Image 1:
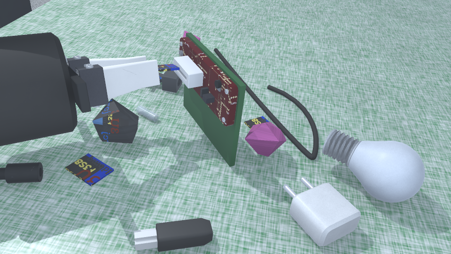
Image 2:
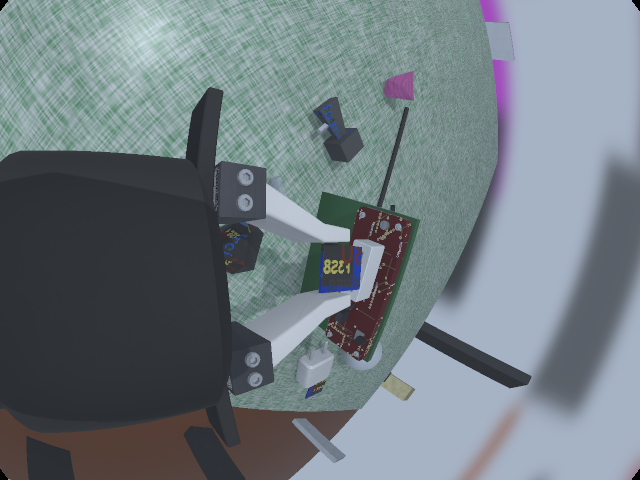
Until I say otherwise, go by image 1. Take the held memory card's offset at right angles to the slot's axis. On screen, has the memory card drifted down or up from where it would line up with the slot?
Up
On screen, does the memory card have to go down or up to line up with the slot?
Down
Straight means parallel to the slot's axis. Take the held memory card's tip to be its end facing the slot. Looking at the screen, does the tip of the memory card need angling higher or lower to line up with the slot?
Higher
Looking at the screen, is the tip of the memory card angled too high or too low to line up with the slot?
Too low
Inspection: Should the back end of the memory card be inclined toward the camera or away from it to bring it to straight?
The back end should be inclined 6° toward the camera.
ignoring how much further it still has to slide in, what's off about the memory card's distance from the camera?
it's too far
